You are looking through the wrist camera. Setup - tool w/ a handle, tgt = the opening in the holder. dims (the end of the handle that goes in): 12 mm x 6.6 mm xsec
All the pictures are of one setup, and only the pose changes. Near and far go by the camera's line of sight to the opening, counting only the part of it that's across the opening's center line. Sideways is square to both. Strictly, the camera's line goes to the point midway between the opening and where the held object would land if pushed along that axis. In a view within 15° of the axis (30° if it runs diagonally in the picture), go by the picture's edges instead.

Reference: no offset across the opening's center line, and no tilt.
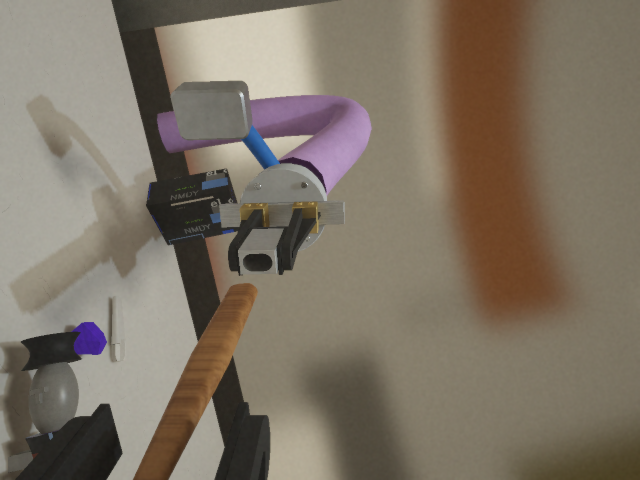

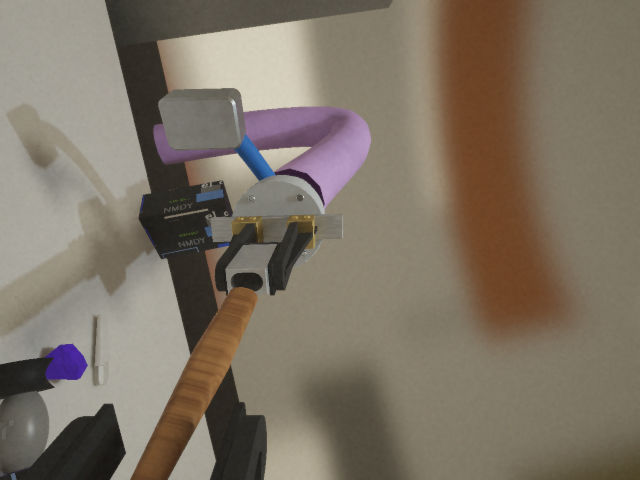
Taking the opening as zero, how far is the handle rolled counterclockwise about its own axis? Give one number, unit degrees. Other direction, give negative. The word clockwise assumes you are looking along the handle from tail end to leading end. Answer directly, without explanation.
-18

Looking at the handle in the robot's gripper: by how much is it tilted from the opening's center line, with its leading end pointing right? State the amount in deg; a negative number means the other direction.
0

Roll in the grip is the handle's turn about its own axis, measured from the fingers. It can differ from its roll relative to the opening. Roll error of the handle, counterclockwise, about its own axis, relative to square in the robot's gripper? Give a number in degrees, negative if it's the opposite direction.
-18
